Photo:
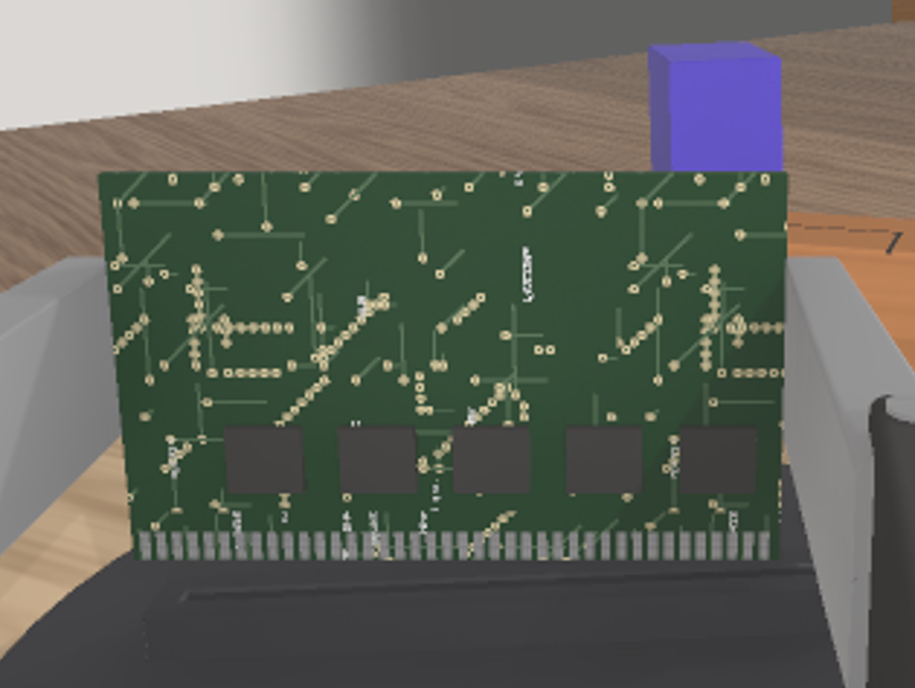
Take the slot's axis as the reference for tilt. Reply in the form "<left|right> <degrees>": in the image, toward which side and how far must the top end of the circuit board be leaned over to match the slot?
left 2
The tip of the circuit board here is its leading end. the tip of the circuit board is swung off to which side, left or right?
left
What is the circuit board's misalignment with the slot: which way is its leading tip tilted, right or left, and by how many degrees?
Left, 2 degrees
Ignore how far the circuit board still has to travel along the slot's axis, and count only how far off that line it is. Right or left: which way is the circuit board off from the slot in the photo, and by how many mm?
Left, 6.2 mm
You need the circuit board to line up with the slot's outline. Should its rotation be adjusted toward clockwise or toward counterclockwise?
It should be adjusted toward counterclockwise.
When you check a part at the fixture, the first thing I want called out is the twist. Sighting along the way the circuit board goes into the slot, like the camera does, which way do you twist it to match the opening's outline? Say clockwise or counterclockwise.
counterclockwise
